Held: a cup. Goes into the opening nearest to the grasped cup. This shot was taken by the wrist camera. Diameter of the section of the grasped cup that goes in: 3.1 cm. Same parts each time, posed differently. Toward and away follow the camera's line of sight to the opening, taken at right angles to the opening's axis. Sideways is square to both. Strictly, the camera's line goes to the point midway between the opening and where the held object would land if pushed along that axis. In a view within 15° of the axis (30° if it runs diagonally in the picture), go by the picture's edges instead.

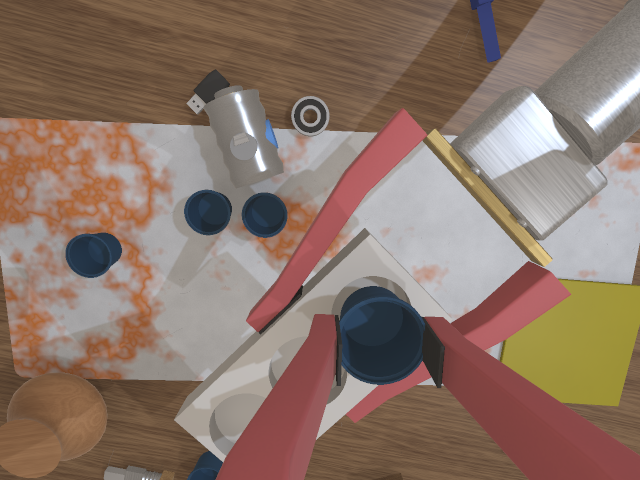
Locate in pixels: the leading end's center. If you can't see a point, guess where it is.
(372, 316)
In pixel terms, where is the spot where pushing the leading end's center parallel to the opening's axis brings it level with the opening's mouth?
(371, 315)

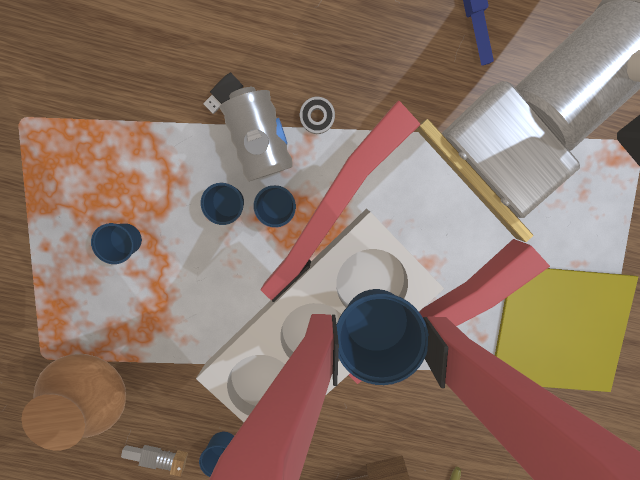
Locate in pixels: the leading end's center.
(376, 320)
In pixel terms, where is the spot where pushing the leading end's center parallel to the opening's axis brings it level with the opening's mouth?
(369, 301)

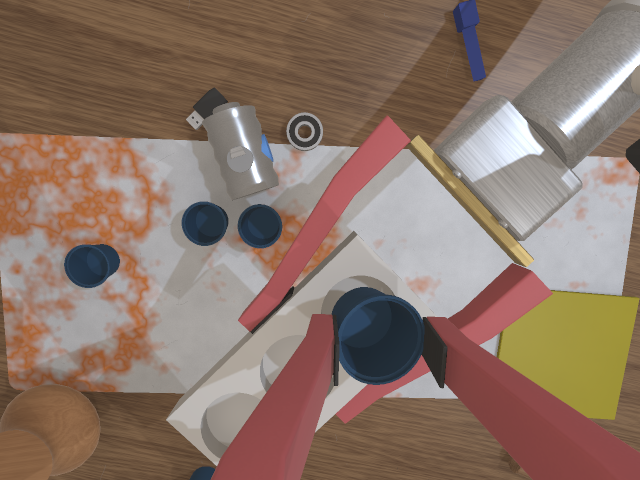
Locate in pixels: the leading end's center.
(362, 318)
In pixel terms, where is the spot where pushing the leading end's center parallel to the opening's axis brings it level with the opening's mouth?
(360, 313)

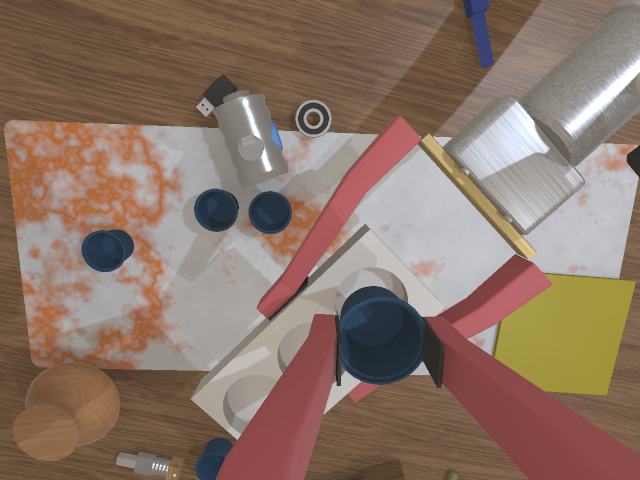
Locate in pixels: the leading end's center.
(372, 316)
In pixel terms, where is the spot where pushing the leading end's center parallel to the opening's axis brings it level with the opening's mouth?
(367, 301)

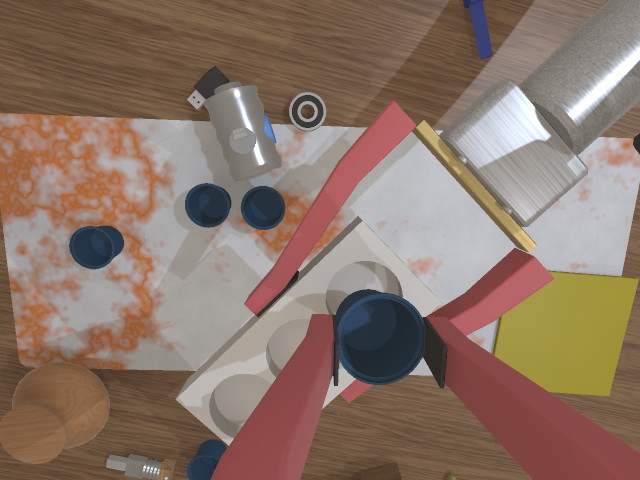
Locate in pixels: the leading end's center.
(366, 320)
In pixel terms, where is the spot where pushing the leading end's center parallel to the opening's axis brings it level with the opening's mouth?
(363, 311)

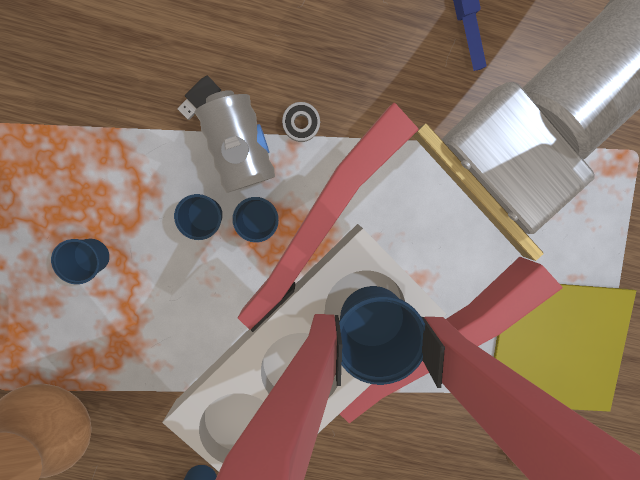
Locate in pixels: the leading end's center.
(372, 316)
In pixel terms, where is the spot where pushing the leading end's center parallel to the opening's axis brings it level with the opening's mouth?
(372, 316)

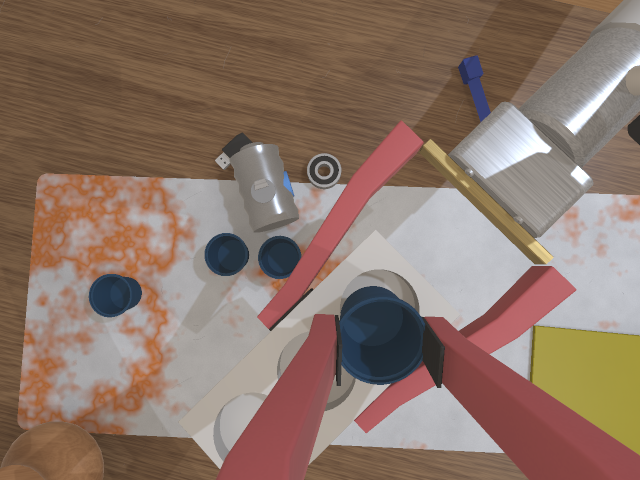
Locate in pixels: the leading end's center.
(372, 316)
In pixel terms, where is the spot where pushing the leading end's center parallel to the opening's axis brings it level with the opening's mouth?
(371, 315)

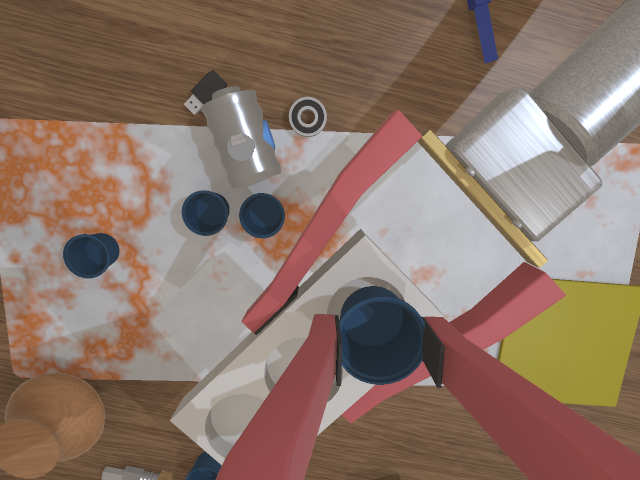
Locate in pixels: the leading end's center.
(372, 316)
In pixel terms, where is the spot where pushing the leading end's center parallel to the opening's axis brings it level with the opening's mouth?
(371, 315)
